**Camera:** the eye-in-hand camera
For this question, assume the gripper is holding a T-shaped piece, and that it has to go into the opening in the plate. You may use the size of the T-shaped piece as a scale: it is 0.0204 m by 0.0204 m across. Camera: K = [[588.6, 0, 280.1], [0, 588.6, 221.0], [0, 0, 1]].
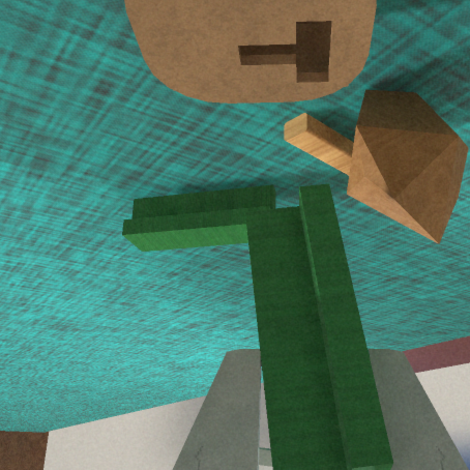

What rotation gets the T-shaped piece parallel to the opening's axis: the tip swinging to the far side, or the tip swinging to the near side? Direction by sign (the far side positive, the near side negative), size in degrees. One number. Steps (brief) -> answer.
If it were straight, the T-shaped piece would be seen about 66° from end-on
It's seen about 52° from end-on
Its tail end leans 66 - 52 = 14° to the near side, so its tip points to the far side
Answer: -14
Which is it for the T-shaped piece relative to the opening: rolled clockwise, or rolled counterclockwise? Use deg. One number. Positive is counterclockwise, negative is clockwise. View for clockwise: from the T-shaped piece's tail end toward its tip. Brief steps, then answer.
Across its tip, its midline runs from x=245, y=219 to x=327, y=210
Matched to the opening, that would run from x=245, y=220 to x=327, y=210
So it's rolled about 2° clockwise
Answer: -2
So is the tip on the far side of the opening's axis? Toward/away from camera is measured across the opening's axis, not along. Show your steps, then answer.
Tip at x=286, y=215, opening at x=285, y=54
Gap along the axis ≈ 30.7 mm
Pushed straight in, it lands at x=285, y=111
Its miss has a component of 56.5 px to the far side
Scale that way ≈ 2.44 px/mm
Offset = 56.5 / 2.44 = 23.2 mm
Answer: Yes
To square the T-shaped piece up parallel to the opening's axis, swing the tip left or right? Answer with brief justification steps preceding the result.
Tip at x=286, y=215
50 mm back along its center line: x=318, y=411
If it were straight, that would be at x=288, y=427
The difference has a component of 28.9 px right
At about 4.86 px/mm, that's 28.9 / 4.86 = 5.9 mm
Its tail end leans asin(5.9 / 50) = 7° that way, so its tip points left
Answer: Right
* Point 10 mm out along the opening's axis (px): x=285, y=89
